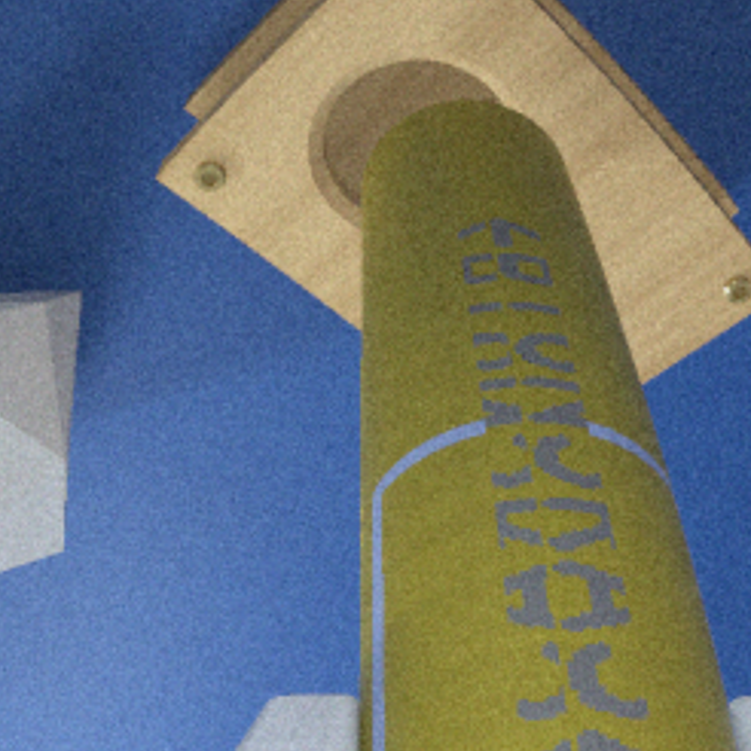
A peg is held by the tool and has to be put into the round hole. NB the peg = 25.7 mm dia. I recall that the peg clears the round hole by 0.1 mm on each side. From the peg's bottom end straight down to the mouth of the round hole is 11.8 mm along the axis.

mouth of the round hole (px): (419, 151)
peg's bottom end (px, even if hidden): (464, 186)
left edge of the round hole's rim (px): (323, 163)
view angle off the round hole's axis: 25°
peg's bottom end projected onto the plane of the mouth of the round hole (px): (458, 148)
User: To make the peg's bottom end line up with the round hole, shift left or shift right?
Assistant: left
